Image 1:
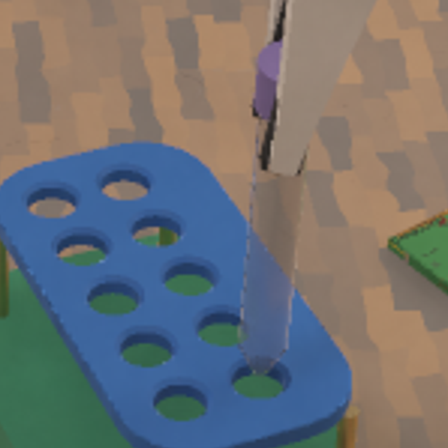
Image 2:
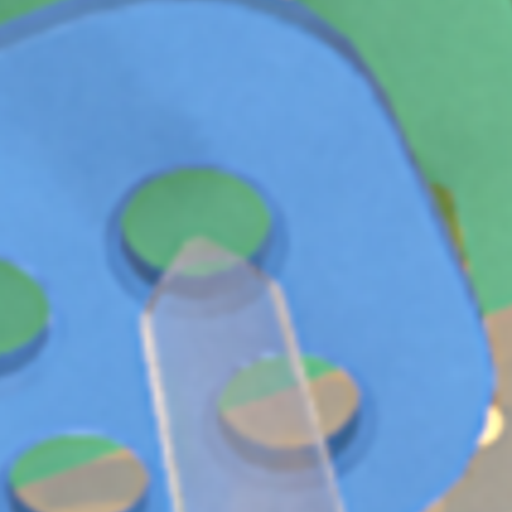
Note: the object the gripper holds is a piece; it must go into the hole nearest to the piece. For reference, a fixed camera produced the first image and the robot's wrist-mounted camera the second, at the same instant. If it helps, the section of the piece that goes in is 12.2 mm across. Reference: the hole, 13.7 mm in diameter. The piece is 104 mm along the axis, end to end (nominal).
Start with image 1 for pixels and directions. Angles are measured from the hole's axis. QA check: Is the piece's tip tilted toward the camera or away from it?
The tip is tilted 6° away from the camera.

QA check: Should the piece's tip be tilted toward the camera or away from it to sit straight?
The tip should be tilted 6° toward the camera.
